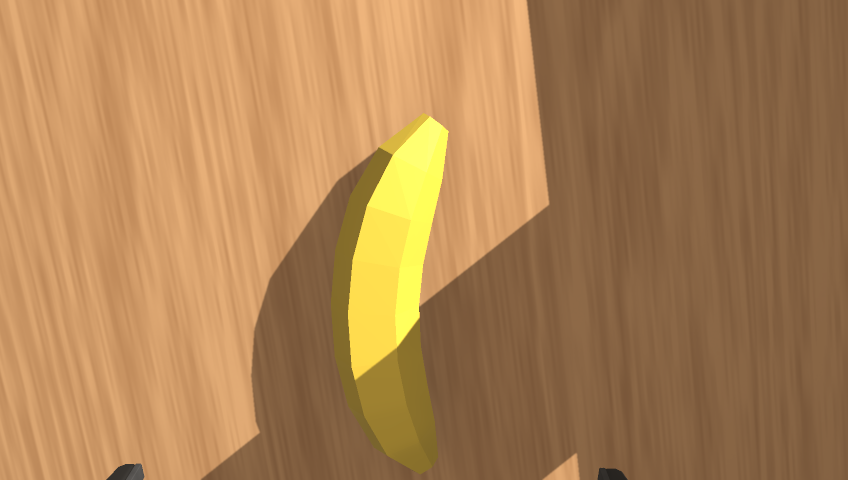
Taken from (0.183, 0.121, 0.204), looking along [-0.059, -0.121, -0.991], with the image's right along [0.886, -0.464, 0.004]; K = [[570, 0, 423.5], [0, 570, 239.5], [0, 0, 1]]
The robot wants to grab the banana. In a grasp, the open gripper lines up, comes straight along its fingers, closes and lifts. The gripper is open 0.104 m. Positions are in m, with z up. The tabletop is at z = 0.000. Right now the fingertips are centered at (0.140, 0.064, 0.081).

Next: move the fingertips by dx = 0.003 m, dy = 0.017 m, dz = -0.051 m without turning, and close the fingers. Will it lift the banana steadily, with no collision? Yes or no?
No

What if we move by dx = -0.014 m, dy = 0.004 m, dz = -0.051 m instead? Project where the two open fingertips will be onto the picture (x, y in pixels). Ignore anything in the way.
(175, 393) and (502, 396)

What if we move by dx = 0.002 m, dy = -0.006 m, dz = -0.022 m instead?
(202, 440) and (588, 444)

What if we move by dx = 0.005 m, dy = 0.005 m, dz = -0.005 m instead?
(159, 430) and (600, 434)

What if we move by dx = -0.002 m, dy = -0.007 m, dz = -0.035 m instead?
(209, 427) and (566, 430)

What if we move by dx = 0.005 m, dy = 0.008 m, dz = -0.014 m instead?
(171, 406) and (584, 410)

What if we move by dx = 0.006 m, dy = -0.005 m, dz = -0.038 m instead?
(232, 403) and (584, 407)
